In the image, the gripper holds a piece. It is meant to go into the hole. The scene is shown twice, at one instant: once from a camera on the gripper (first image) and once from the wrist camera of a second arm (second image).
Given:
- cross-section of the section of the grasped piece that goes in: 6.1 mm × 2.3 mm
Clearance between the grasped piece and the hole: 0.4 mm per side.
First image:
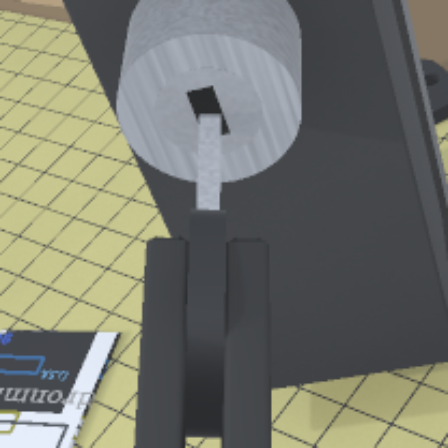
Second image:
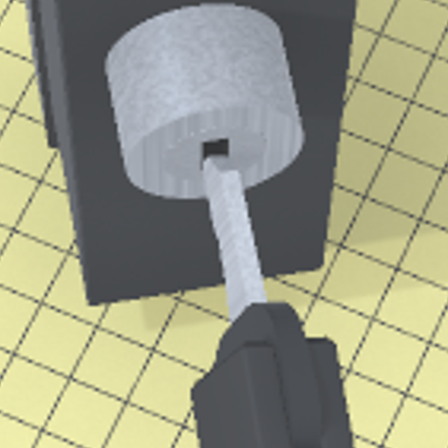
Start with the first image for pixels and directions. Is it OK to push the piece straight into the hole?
No. Tilt the piece's tail end 2.1° to the left and 3.2° toward the viewer, pivoting on its leading end. Turn it 18.5° anticlockwise, as seen from its tail end. Shift the piece 0.8 mm toward the viewer. Then push it straight in.
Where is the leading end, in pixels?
(210, 119)
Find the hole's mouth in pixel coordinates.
(208, 112)
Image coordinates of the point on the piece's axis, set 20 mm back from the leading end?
(207, 251)
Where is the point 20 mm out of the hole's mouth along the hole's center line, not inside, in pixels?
(198, 236)
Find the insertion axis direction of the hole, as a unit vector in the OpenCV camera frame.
[0.06, -0.73, 0.68]
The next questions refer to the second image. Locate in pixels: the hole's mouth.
(214, 154)
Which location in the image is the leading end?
(214, 159)
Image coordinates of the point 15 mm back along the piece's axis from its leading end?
(240, 279)
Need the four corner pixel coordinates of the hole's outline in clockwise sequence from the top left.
(201, 141), (228, 137), (227, 166), (201, 170)
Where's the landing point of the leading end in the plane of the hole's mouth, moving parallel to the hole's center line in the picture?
(214, 157)
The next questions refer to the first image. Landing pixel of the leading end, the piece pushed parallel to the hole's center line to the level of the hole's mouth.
(210, 118)
